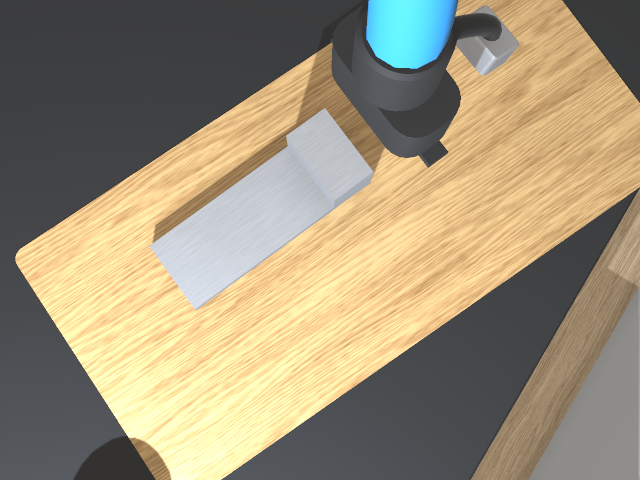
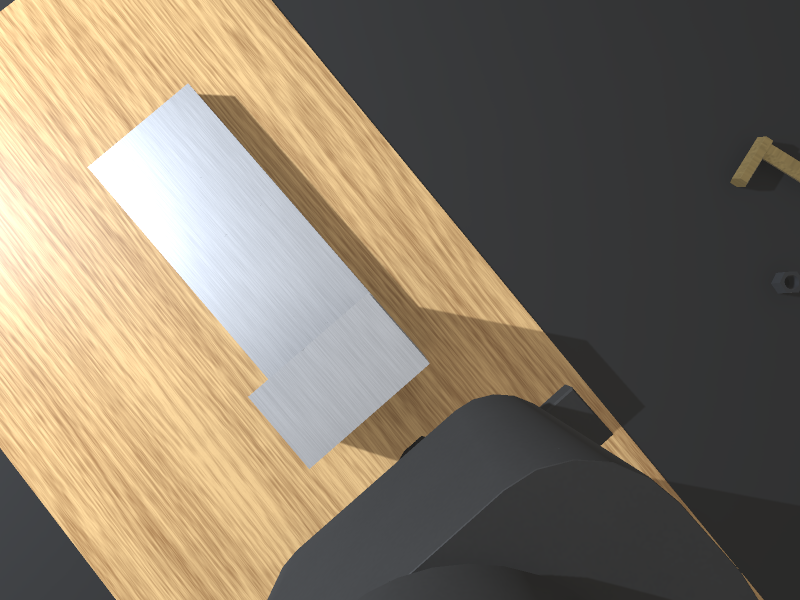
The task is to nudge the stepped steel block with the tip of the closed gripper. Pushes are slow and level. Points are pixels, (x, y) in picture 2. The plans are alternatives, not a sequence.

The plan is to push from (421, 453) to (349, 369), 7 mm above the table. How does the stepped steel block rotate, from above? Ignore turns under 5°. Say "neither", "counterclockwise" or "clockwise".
neither

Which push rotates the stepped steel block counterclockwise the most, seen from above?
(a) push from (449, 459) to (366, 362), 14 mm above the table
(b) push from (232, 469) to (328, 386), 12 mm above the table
(b)

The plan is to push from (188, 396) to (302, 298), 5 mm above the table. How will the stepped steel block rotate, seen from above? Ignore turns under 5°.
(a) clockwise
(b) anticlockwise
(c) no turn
c

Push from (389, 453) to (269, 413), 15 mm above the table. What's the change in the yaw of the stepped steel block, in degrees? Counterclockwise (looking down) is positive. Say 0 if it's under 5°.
-19

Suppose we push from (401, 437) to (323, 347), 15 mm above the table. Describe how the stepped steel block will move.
It slides along with almost no turn.

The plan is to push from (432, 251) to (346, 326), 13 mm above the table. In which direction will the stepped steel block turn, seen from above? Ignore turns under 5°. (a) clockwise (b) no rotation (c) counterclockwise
a

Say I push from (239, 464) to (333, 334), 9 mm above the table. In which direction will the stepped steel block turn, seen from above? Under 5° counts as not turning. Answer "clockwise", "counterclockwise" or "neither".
counterclockwise

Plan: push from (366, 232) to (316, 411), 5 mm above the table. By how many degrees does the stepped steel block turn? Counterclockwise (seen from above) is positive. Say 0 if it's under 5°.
-35

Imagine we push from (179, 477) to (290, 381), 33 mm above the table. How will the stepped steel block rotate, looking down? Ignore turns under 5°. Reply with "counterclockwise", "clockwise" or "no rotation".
counterclockwise

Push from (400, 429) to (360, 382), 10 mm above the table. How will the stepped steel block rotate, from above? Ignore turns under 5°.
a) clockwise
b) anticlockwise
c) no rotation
c

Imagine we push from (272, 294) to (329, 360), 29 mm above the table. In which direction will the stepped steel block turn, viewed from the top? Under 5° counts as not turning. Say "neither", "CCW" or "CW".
neither

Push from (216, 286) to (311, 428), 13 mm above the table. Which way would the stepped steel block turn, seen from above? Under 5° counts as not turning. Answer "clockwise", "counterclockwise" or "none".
counterclockwise
